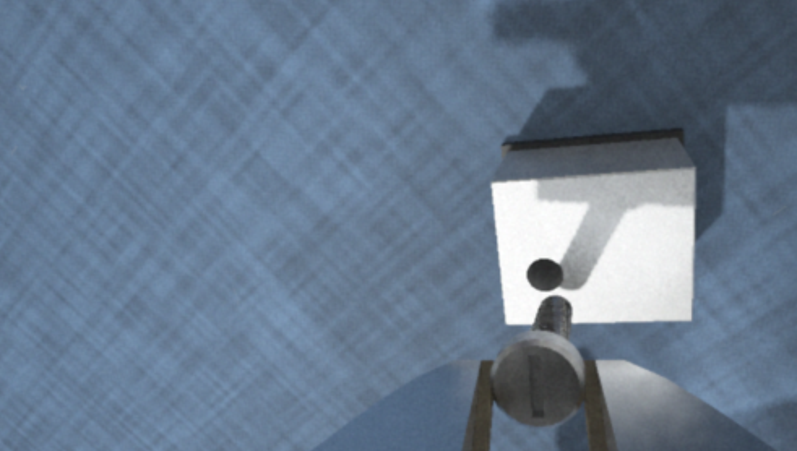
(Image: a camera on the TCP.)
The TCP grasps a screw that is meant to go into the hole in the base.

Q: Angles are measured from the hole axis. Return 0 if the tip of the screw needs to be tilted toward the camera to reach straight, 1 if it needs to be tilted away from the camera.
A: 0

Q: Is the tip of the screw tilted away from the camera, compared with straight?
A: Yes

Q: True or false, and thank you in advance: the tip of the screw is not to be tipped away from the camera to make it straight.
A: True

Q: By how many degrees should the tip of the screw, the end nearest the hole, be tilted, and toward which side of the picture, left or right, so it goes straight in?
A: 2° to the left

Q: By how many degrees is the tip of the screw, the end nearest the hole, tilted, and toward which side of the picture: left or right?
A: 2° to the right

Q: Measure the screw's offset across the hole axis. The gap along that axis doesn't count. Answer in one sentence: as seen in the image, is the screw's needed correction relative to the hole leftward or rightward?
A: Its needed correction is leftward.

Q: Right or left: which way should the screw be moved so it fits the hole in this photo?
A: left

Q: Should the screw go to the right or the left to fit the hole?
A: It should go to the left.

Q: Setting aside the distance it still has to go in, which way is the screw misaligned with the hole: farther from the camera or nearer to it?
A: Farther

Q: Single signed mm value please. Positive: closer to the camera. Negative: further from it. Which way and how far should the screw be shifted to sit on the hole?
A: 4
